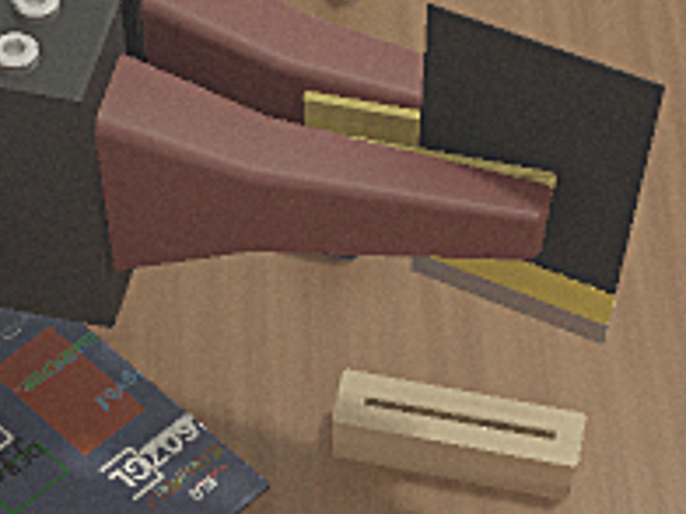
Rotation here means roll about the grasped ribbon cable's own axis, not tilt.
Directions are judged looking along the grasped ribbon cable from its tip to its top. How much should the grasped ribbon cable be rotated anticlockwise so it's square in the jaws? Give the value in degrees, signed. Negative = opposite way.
-15
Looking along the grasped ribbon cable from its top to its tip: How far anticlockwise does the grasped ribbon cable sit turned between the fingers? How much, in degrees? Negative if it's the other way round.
-15
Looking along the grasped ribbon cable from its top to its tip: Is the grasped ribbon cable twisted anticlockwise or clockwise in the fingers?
clockwise
